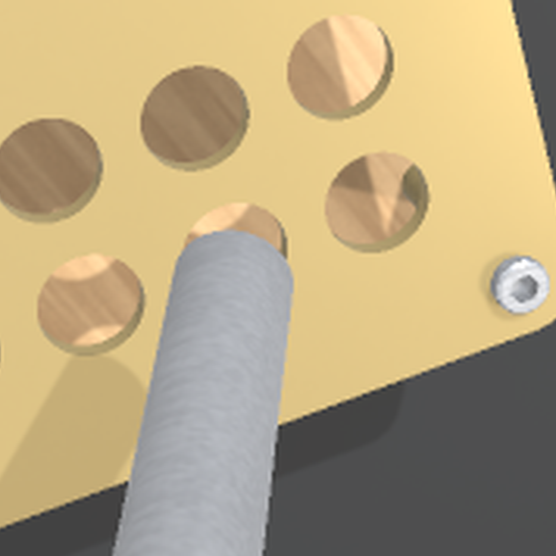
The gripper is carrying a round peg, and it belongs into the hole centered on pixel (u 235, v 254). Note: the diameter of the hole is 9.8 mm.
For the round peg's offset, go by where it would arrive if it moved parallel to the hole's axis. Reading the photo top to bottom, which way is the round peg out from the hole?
Toward the top
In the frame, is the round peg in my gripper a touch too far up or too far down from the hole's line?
up
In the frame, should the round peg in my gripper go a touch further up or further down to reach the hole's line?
down
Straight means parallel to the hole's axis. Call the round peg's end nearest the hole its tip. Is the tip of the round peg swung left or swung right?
It's swung right.
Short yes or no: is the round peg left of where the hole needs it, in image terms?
Yes
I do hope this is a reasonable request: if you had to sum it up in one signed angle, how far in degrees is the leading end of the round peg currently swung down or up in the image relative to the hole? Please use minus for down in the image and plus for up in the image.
+10°
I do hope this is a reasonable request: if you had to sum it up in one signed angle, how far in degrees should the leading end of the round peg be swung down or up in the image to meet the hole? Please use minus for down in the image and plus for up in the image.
-10°
